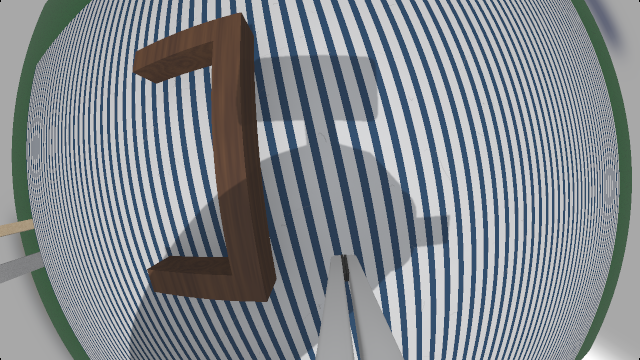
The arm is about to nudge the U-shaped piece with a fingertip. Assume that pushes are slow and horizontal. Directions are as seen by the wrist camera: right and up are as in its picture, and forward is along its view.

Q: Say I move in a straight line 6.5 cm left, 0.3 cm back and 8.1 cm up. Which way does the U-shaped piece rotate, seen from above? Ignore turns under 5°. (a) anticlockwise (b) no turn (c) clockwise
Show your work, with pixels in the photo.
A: The push goes from [343, 258] to [224, 110].
In the photo, it goes mostly up.
The center of mass is at [209, 156].
The push's line passes right of the center of mass.
Pushing up, right of the center of mass, turns it counterclockwise.
Answer: a
